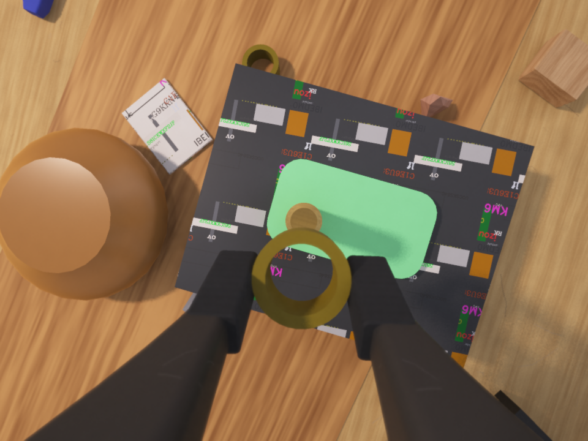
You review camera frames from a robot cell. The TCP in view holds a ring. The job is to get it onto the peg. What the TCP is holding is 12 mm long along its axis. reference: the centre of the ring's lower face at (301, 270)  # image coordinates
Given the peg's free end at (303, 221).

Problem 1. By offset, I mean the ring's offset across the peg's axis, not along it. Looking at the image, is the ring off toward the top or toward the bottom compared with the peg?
It's off toward the bottom of the image.
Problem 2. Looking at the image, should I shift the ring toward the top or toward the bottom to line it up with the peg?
Shift it toward the top of the image.
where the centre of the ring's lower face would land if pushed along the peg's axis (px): (302, 255)
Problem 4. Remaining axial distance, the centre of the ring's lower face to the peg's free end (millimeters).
Unclear from nearly end-on: probably 26 to 39 mm. A look from the side would help.
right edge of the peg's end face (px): (317, 221)
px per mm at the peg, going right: 2.6
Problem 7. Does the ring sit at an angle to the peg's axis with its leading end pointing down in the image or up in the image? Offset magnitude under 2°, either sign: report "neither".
neither
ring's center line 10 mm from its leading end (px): (301, 277)
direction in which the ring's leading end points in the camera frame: [0.03, -0.04, 1.00]
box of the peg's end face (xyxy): [290, 207, 317, 234]
